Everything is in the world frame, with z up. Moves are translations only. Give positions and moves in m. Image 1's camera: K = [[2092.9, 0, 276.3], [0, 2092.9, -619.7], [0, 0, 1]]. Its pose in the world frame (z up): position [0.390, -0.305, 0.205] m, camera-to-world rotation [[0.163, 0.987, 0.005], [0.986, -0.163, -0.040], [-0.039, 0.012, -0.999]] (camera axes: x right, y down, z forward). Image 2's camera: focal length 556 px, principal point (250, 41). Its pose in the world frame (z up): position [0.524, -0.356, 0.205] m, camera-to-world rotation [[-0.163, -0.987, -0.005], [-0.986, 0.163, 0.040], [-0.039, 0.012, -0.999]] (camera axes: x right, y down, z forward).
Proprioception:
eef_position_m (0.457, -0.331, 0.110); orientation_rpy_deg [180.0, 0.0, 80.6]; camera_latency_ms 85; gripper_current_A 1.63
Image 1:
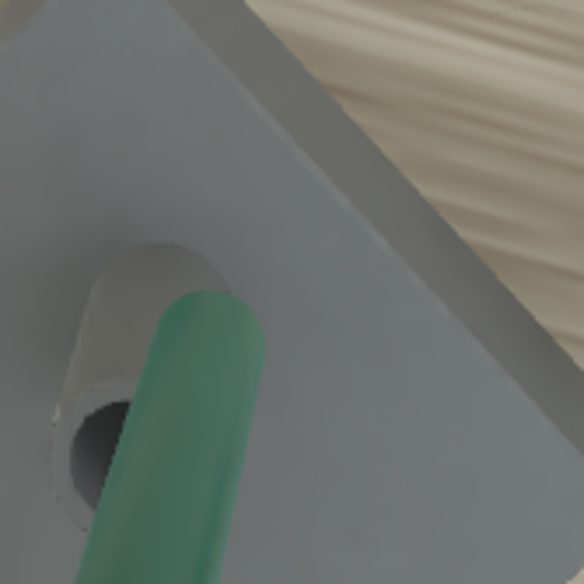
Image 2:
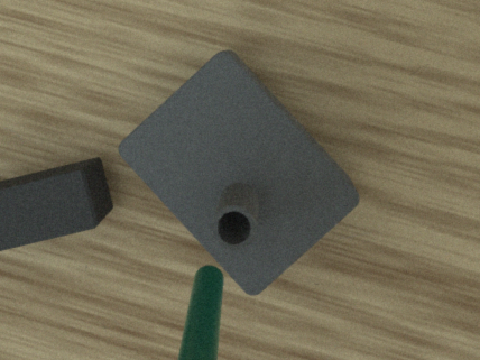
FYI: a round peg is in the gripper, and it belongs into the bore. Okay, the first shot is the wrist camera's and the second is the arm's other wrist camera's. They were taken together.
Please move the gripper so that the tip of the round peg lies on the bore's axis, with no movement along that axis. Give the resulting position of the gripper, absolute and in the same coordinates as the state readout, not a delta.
(0.468, -0.339, 0.110)
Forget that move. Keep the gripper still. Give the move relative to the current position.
(0.000, 0.000, 0.000)
